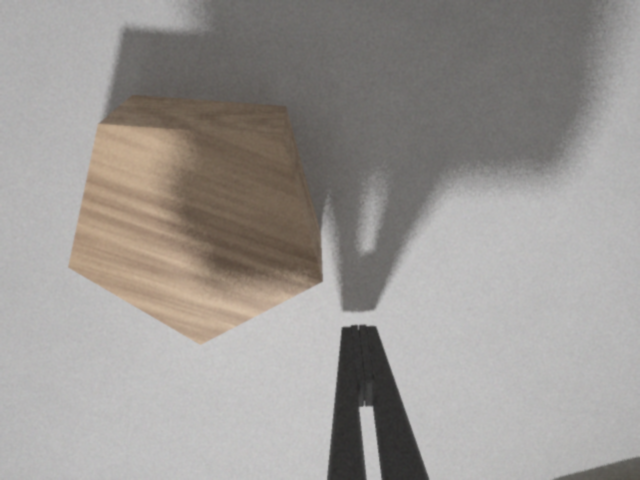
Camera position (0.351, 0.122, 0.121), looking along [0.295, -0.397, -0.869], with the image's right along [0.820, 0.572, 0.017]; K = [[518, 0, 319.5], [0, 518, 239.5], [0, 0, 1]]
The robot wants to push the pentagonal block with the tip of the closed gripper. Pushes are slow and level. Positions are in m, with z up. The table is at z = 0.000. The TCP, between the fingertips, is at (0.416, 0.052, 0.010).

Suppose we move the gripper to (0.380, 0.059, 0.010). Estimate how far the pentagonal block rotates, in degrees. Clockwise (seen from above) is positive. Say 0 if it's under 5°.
0

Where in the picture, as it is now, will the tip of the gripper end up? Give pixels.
(263, 255)
